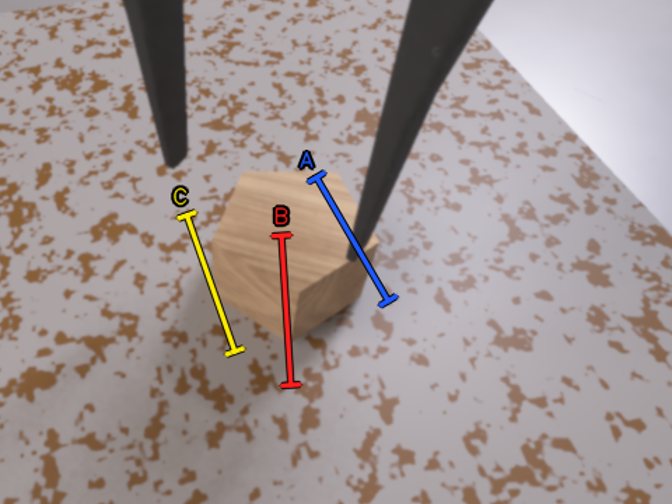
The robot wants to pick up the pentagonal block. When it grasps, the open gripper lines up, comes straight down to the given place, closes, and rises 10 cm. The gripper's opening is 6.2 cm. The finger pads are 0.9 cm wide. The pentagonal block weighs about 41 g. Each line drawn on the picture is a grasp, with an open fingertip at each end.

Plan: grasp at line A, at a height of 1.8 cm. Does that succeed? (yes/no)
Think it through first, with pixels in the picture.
Open fingertips: (316, 177) and (388, 300)
Way in: clear.
The fingers overlap it by 1.6 cm from their tips.
Width at the pads: 3.7 cm
Once gripped, the pads press on it about 20° from head-on.
Weight: about 41 g
Center of mass: (289, 250), 2.3 cm horizontally from the middle of where it's gripped
The pads can hold that.
Answer: yes
